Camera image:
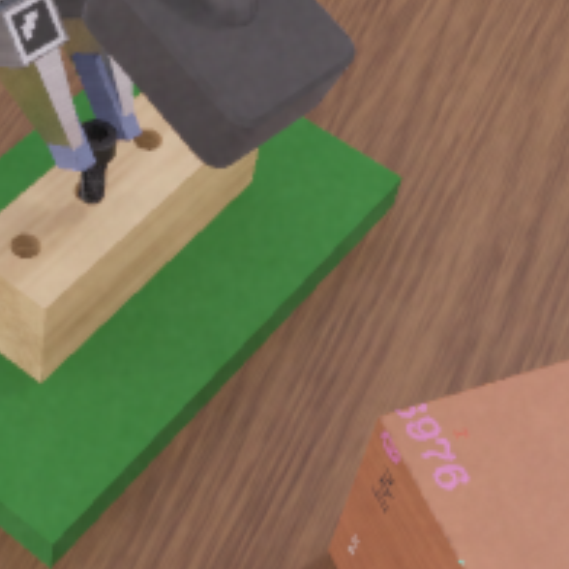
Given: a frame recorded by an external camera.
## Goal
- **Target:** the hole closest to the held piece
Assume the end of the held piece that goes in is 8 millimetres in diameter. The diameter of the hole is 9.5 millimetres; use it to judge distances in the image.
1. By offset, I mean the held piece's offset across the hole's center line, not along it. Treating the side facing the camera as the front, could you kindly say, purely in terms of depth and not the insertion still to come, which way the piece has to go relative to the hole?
Toward the back
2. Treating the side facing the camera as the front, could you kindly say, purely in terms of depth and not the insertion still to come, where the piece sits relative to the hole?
In front of it
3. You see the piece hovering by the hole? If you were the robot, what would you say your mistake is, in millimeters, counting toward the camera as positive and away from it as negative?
+6.6 mm
